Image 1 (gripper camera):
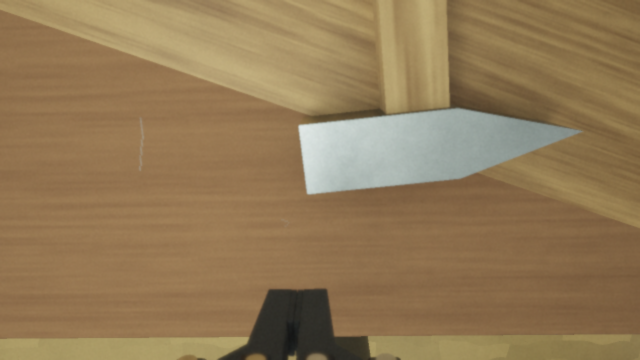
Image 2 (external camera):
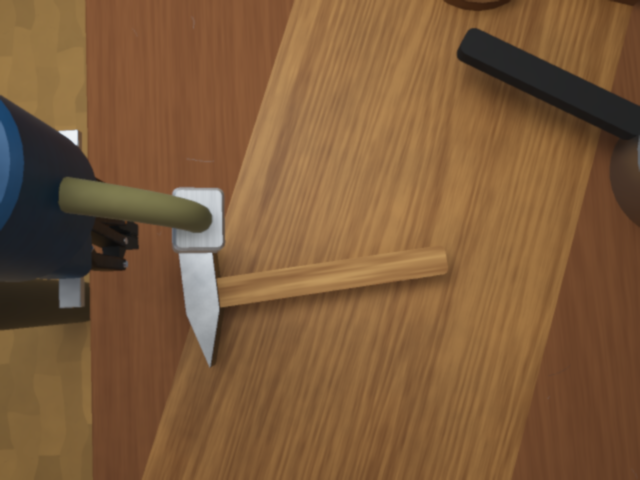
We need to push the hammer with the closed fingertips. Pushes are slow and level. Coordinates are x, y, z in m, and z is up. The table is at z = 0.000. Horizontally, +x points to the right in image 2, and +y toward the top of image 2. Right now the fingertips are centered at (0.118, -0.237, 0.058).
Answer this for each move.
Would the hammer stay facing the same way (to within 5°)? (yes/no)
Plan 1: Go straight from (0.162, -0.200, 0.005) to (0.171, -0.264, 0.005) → yes
